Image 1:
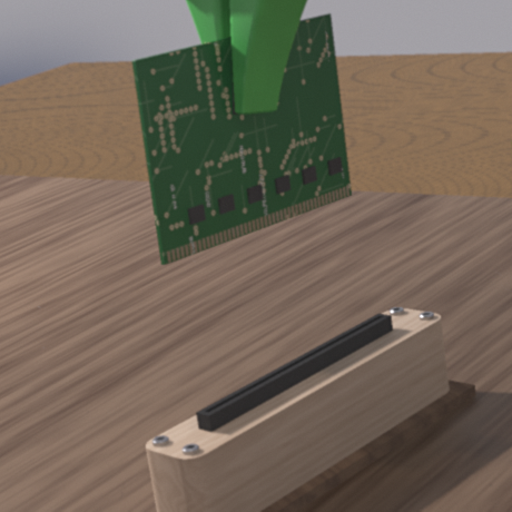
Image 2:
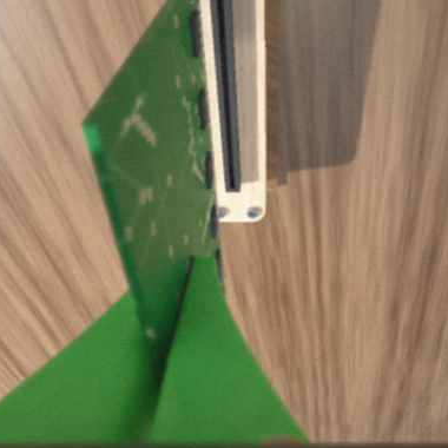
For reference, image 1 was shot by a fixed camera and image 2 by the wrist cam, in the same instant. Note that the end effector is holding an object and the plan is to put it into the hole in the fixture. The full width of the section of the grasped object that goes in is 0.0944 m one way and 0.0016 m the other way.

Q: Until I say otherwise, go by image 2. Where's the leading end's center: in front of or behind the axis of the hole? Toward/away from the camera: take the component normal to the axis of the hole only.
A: behind
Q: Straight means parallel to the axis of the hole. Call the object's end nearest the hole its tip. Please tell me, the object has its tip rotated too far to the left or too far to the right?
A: Too far to the right.
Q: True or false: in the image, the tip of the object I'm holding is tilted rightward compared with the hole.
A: True
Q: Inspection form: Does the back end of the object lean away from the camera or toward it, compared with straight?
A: The back end leans 2° toward the camera.
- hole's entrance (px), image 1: [299, 361]
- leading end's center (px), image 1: [262, 228]
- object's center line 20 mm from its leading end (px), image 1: [255, 170]
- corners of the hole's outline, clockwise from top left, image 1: [208, 408], [376, 317], [380, 318], [212, 410]
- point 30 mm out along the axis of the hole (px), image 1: [287, 280]
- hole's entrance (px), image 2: [224, 65]
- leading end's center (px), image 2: [213, 183]
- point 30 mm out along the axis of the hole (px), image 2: [216, 110]
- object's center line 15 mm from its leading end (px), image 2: [206, 218]
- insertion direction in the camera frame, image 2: [0.01, -0.74, 0.68]
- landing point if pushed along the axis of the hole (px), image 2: [226, 92]
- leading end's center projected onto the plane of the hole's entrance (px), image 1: [283, 370]
